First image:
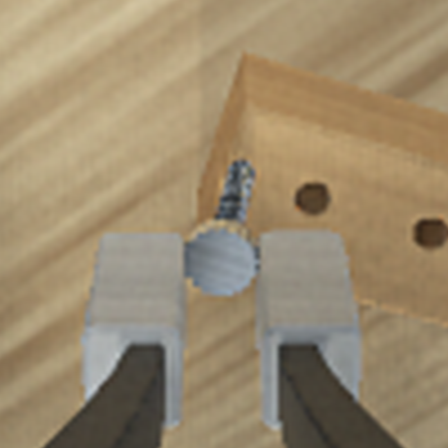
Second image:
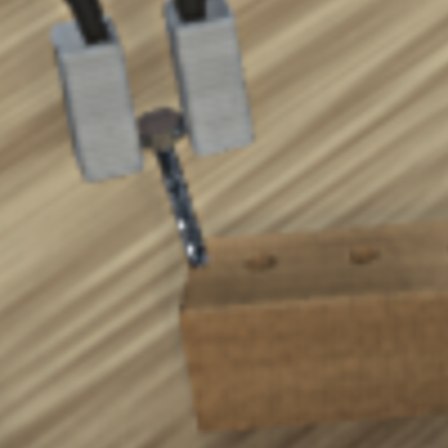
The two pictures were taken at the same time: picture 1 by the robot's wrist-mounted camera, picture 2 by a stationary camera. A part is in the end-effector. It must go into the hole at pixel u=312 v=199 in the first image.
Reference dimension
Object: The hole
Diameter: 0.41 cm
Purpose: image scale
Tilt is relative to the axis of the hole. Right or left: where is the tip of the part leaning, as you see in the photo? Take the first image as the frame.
right
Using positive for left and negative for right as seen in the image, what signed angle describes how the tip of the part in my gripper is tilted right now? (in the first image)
-5.9°
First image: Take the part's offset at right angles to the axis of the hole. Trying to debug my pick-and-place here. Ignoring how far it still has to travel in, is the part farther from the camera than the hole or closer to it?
Closer
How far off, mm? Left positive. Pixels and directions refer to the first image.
7.5 mm
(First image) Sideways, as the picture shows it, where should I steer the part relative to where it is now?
Further right
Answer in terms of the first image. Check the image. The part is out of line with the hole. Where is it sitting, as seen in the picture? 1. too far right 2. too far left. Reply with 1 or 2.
2
